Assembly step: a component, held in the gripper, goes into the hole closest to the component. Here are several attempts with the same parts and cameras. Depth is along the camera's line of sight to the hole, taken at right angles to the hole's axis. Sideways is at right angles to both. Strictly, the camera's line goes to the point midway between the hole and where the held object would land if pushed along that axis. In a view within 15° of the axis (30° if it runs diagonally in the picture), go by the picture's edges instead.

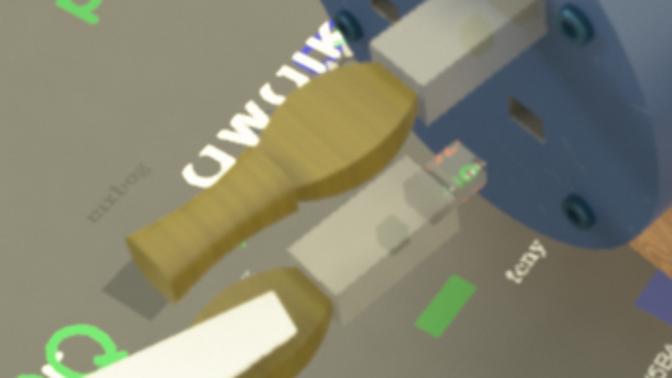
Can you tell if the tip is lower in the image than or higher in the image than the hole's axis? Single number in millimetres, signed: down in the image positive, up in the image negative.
-0.1
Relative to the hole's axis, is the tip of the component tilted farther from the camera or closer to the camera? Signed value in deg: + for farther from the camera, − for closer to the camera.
0
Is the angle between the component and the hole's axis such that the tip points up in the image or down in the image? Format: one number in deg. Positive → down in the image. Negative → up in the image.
0

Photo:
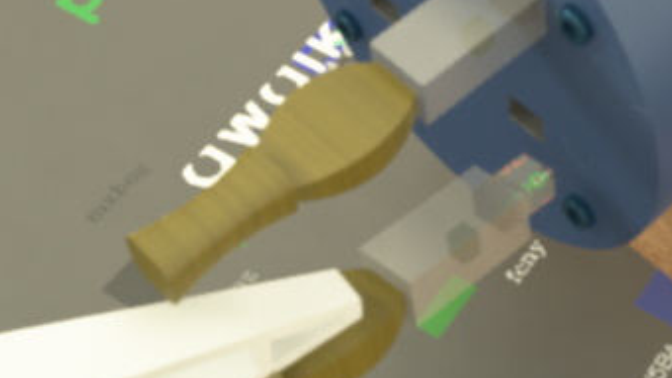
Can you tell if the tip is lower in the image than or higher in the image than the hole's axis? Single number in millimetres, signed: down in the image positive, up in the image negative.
+7.8
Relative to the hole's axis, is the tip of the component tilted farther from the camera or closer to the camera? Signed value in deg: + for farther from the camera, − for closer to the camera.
+7
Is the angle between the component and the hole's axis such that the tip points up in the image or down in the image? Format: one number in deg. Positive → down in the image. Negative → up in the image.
+3

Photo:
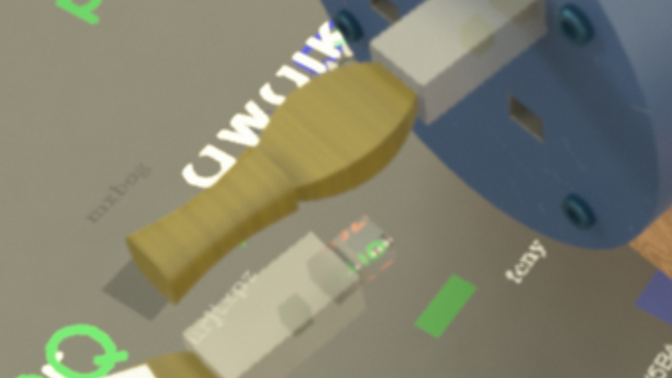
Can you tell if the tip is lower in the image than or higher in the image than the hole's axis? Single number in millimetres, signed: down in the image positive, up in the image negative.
0.0
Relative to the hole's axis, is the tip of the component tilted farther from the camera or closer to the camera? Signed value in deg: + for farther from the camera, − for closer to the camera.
0
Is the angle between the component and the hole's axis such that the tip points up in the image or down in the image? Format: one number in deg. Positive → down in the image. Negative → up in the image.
0
